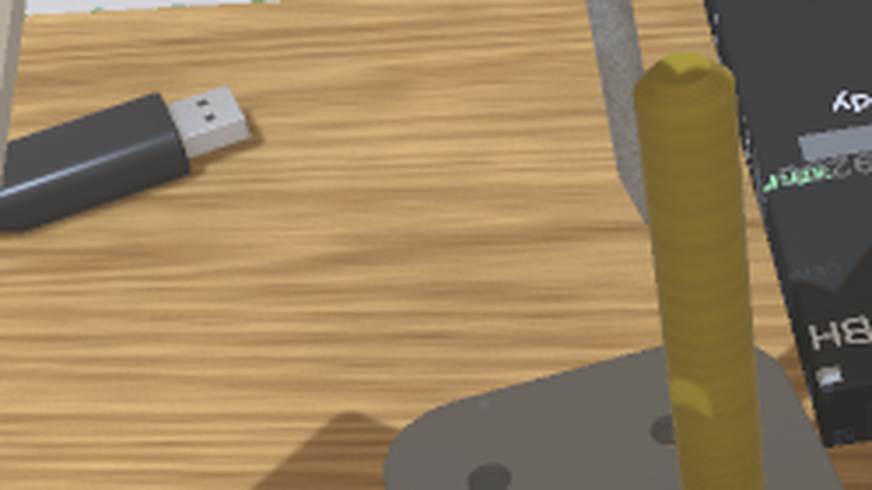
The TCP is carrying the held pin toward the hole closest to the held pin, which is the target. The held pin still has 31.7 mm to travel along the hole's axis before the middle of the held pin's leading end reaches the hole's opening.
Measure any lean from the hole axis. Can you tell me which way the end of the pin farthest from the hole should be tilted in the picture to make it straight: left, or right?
Right

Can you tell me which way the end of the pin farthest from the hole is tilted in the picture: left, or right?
Left

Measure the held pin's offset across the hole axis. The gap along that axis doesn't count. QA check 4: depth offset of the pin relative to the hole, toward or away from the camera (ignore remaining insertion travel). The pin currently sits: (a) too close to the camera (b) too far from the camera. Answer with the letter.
b

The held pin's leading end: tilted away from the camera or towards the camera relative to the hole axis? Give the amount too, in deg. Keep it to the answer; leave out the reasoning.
towards, 2°

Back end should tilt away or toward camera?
toward
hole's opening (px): (672, 429)
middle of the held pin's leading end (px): (647, 221)
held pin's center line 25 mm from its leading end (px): (613, 26)
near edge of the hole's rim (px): (674, 445)
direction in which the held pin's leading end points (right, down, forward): [0.17, 0.71, 0.68]
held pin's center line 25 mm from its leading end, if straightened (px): (624, 30)
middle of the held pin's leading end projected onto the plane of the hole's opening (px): (672, 421)
